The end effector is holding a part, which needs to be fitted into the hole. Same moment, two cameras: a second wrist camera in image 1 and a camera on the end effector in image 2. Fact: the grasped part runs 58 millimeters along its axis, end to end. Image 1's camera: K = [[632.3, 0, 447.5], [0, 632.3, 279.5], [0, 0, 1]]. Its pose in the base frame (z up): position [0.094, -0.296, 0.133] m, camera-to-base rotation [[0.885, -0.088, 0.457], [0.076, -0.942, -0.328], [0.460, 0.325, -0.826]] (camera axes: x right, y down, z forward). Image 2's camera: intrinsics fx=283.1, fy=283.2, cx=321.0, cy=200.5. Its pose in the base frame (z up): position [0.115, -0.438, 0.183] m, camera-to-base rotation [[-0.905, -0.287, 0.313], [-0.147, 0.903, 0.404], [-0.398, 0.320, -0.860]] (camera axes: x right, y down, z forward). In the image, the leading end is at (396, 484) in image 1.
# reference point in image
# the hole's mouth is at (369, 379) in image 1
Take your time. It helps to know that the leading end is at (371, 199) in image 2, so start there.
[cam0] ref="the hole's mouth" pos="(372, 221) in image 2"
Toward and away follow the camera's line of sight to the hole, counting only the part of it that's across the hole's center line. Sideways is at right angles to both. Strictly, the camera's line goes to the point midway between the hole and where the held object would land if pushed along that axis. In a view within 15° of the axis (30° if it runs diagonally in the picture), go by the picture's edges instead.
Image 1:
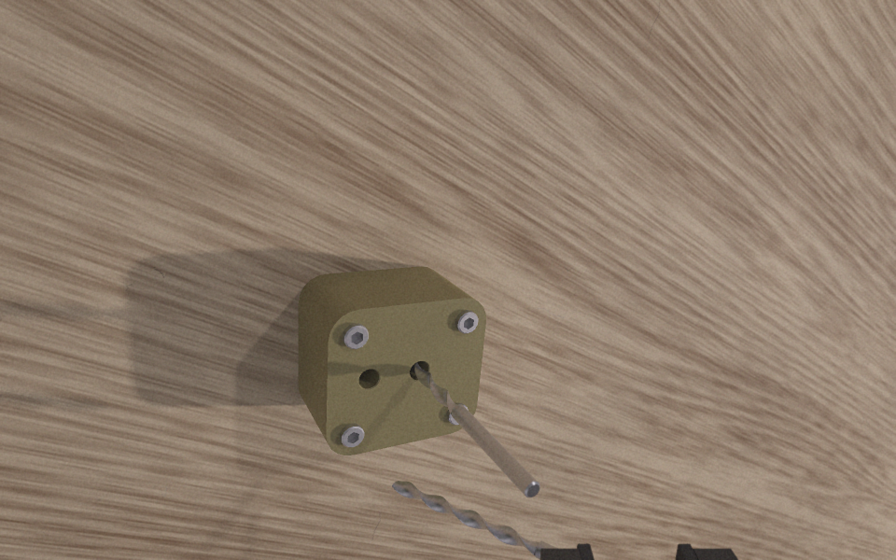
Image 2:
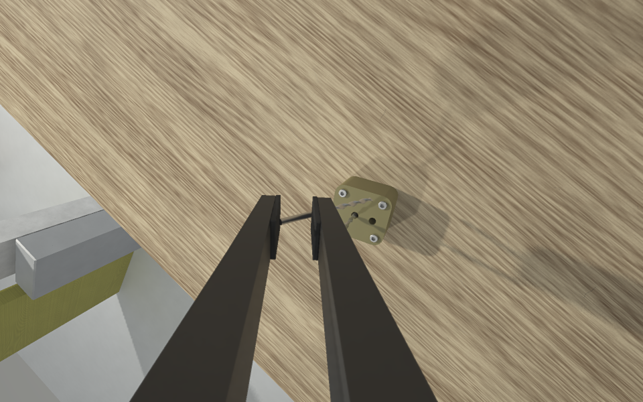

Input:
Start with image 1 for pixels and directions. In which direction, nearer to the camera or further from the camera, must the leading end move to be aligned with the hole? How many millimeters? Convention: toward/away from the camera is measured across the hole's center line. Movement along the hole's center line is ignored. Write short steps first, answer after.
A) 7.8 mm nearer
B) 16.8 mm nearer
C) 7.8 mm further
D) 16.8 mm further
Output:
Image 1: leading end at (396, 484), hole at (369, 379)
Image 2: leading end at (371, 199), hole at (372, 221)
Let g be the gap along the axis, d the offset away from image 1's camera, and s the offset to the right in image 1
s ≈ -8.0 mm
In image 1 it looks 20.4 mm out along the axis: 0.58 g + 0.82 d + 0.04 s = 20.4
In image 2 it looks -10.0 mm out along the axis: 0.45 g - 0.6 d + 0.66 s = -10.0
Solving: g = 11.9 mm, d = 16.8 mm
Answer: B
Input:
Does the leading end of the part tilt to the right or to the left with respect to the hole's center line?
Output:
Left
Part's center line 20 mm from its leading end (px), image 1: (479, 522)
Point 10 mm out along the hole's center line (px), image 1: (387, 402)
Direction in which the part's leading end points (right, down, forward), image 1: [-0.84, -0.20, 0.51]
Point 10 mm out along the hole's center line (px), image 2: (368, 227)
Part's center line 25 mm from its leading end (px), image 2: (337, 207)
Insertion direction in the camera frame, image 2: [0.40, -0.32, 0.86]
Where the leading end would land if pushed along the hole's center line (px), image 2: (375, 193)
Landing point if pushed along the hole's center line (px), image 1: (375, 452)
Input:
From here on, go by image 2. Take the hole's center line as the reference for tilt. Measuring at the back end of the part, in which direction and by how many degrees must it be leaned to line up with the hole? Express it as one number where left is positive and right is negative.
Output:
-29°
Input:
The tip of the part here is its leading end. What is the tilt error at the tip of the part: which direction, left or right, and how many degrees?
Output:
Right, 29°
